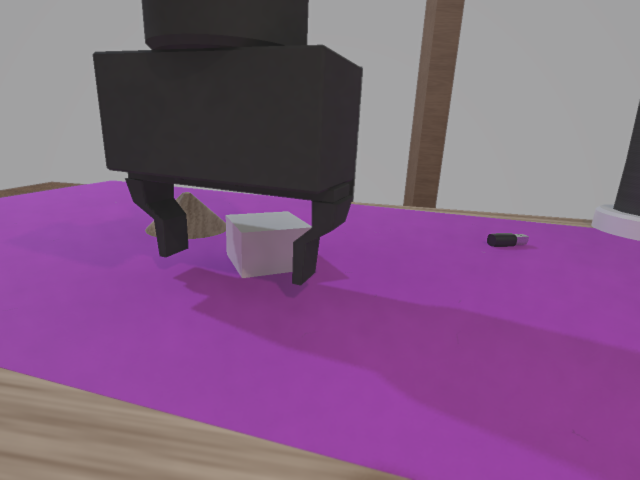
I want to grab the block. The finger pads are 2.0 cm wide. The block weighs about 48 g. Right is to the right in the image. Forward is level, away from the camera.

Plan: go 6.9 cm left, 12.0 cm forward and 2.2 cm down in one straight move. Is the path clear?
No
